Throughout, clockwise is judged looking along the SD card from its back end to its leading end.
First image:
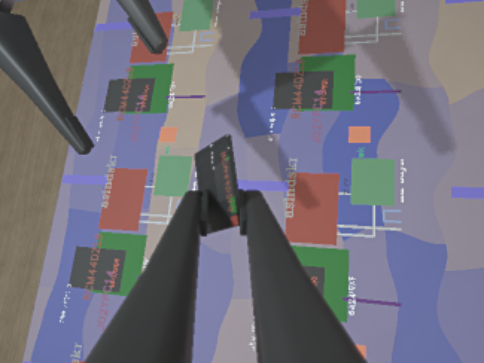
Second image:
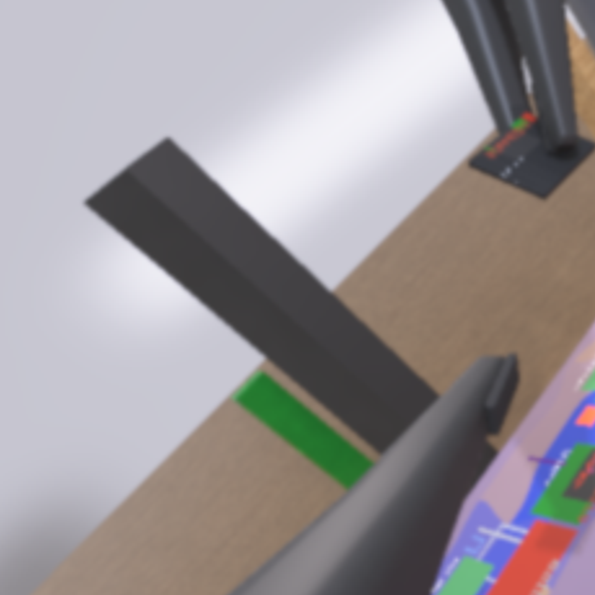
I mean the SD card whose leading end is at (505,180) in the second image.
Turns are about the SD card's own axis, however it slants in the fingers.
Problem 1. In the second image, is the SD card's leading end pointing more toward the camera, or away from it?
toward

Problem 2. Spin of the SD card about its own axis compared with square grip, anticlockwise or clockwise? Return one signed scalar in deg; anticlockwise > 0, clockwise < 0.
-32
